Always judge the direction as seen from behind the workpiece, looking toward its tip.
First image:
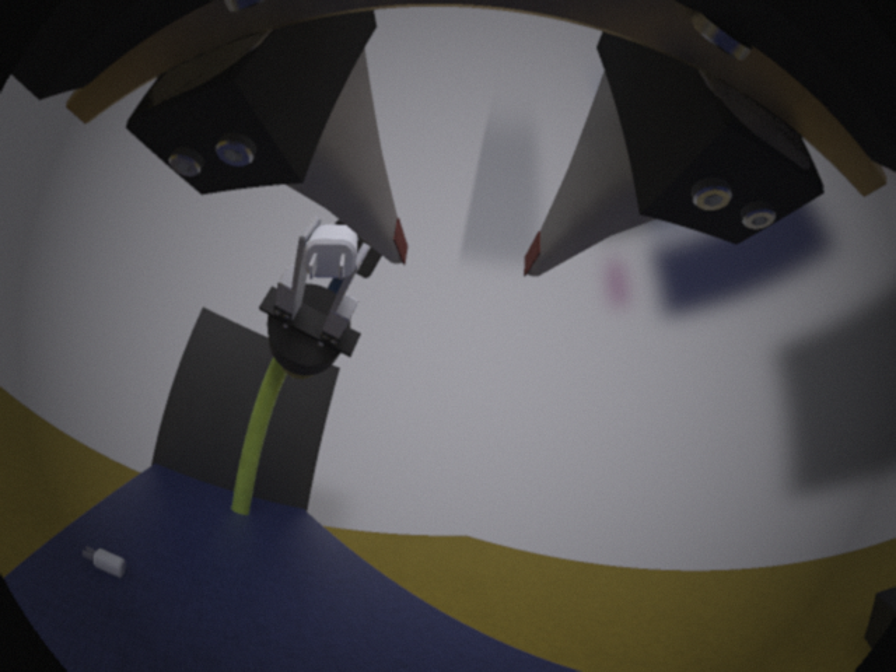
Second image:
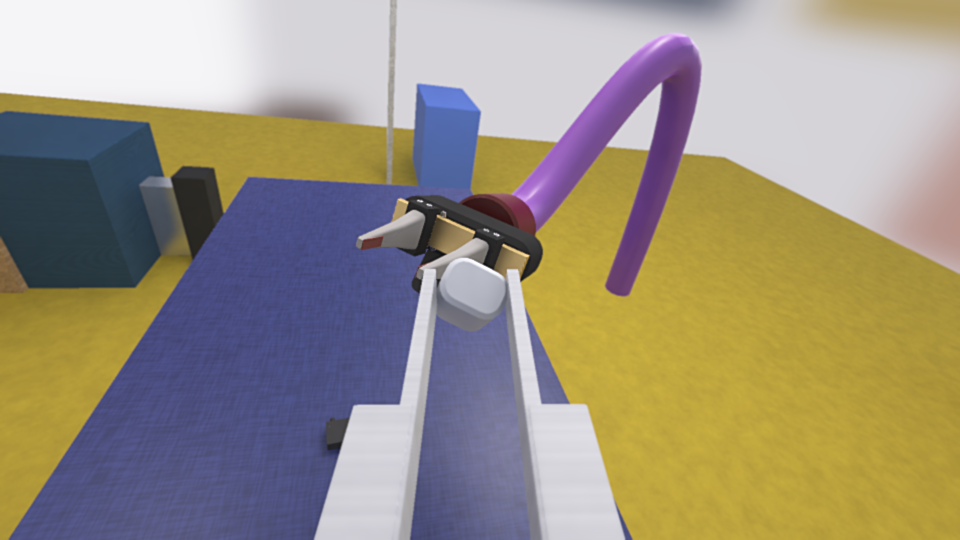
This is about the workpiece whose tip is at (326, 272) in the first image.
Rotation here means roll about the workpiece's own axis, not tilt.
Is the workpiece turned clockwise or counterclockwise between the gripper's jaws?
clockwise
